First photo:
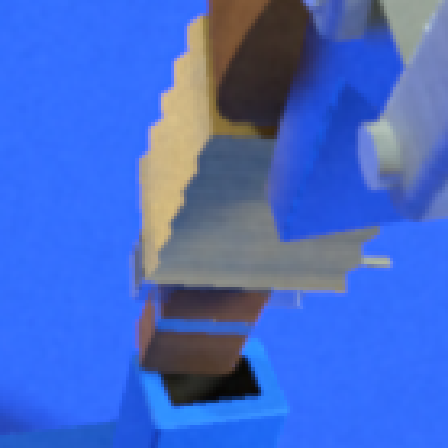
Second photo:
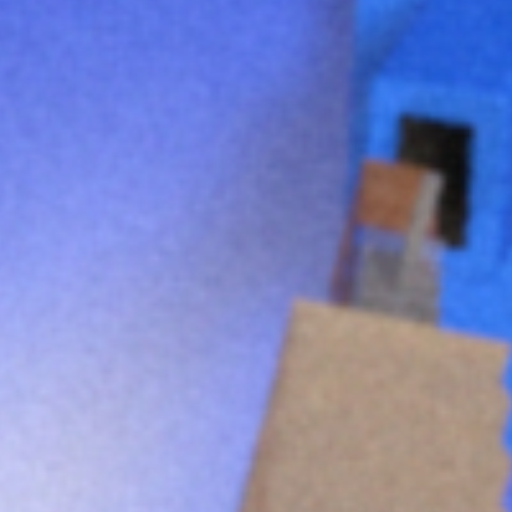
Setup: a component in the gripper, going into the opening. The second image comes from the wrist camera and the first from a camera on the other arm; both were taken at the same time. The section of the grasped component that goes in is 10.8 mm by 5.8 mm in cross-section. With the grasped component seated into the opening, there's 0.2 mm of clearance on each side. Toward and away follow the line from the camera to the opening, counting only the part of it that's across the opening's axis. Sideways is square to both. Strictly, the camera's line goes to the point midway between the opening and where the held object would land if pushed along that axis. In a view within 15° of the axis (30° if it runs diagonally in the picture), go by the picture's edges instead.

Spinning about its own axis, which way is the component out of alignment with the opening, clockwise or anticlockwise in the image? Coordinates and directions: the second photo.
It's out clockwise.
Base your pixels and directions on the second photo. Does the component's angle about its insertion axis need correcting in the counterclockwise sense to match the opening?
Yes.
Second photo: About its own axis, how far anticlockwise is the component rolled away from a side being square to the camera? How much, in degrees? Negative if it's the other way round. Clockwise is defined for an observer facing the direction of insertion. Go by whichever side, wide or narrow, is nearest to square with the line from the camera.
-9
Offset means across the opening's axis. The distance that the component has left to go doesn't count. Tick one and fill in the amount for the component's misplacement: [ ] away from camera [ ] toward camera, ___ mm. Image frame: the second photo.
Away from camera, 4 mm
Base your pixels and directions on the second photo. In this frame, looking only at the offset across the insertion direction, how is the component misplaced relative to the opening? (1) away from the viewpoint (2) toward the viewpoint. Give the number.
1
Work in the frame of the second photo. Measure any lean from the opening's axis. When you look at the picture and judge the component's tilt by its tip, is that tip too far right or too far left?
The tip is too far left.
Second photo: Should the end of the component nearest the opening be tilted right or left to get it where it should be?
right
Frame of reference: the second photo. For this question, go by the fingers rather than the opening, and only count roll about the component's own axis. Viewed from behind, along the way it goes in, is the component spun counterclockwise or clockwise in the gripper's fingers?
clockwise
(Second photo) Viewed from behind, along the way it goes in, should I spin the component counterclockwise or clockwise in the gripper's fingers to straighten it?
counterclockwise
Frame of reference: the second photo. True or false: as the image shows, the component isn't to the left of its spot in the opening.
False
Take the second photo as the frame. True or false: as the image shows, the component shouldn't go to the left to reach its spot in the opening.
True
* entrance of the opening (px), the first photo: (209, 380)
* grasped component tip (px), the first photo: (179, 355)
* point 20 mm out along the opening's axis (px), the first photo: (238, 266)
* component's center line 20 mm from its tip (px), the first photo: (216, 277)
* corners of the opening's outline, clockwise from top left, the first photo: (155, 365), (246, 354), (263, 396), (171, 408)
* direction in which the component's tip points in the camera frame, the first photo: [-0.08, 0.55, 0.83]
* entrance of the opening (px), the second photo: (432, 182)
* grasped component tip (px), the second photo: (385, 211)
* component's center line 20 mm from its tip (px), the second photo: (373, 355)
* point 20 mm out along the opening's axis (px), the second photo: (359, 313)
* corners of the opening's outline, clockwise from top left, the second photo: (397, 111), (475, 123), (467, 253), (390, 240)
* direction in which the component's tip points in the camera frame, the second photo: [-0.04, -0.31, 0.95]
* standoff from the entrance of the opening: 1 mm
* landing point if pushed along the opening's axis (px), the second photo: (388, 206)
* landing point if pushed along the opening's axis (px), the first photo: (178, 360)
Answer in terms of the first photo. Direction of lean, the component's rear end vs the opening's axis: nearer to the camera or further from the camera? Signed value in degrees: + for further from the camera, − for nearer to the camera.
-13
